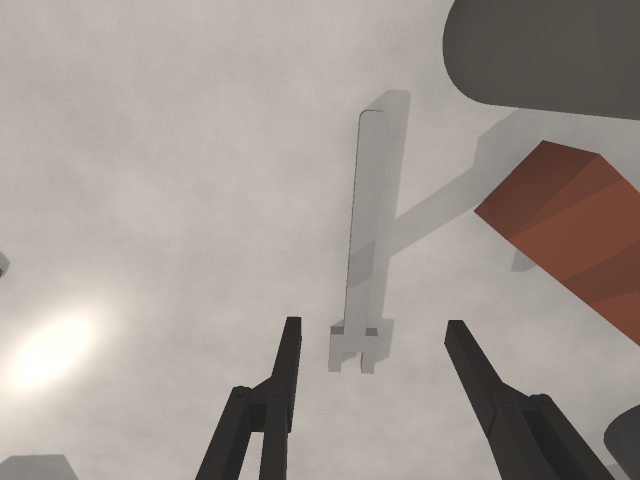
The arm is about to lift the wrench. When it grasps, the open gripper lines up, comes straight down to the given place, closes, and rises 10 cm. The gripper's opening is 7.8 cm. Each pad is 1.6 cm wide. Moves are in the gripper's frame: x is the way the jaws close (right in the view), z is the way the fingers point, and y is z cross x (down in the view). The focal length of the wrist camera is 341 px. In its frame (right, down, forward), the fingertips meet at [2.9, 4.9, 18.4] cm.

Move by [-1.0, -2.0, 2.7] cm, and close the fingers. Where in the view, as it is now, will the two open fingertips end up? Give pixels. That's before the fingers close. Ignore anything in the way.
[287, 272] and [419, 275]

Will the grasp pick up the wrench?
Yes

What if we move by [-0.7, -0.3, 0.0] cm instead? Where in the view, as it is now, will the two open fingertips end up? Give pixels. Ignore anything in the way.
[288, 323] and [434, 326]
